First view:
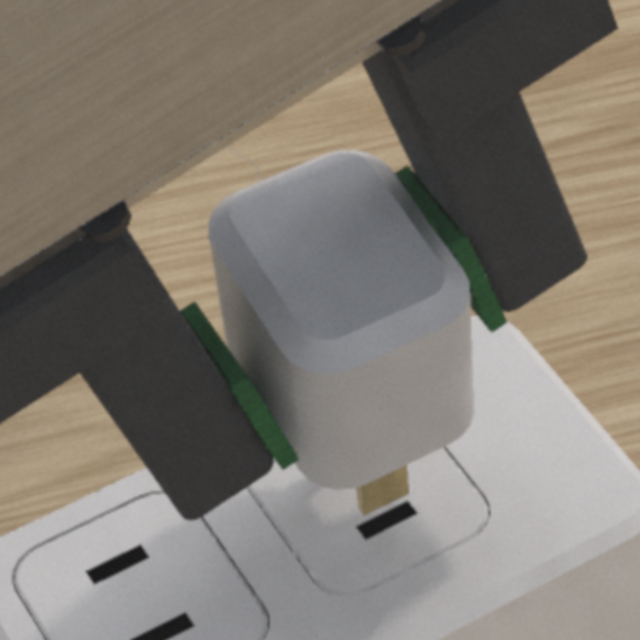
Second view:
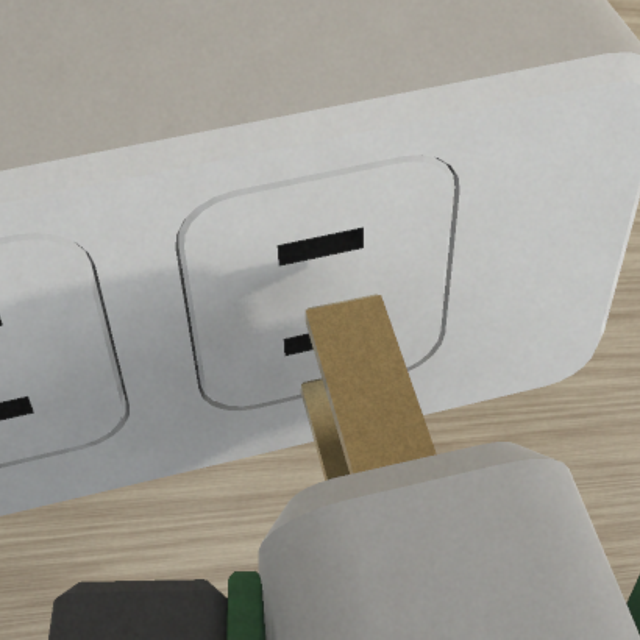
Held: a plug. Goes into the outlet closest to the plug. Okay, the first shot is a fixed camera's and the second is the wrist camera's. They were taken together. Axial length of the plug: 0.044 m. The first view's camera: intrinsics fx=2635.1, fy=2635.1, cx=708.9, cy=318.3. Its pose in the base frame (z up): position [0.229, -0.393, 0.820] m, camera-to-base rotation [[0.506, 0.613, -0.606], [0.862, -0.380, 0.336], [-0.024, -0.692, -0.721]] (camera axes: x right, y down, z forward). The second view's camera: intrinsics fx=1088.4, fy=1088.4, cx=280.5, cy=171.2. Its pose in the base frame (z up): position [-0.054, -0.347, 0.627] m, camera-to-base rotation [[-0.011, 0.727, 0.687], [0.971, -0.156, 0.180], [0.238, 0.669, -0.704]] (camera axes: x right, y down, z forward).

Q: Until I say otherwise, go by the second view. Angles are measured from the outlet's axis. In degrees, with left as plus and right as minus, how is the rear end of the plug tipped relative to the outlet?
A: +2°
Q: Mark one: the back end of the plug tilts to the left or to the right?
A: left
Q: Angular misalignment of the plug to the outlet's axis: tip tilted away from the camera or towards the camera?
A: Towards
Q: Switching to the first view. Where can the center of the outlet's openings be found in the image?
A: [362, 487]
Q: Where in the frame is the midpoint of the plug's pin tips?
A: [359, 465]
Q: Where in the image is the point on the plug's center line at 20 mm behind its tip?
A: [349, 370]
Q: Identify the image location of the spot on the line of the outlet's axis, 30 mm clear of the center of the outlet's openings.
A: [331, 322]
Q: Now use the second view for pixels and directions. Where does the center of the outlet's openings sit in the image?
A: [322, 294]
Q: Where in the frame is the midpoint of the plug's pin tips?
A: [337, 342]
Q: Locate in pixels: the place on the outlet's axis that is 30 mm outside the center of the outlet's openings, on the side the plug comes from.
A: [437, 621]
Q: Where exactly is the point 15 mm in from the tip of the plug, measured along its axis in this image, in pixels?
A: [389, 509]
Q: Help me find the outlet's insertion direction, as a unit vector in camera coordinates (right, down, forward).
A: [-0.24, -0.67, 0.70]
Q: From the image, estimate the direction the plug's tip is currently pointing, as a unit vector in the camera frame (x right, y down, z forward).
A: [-0.23, -0.77, 0.60]
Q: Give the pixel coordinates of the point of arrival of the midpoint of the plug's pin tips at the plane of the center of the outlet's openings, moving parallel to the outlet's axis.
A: [322, 299]
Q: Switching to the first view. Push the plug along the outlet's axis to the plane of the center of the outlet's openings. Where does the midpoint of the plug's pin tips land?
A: [364, 490]
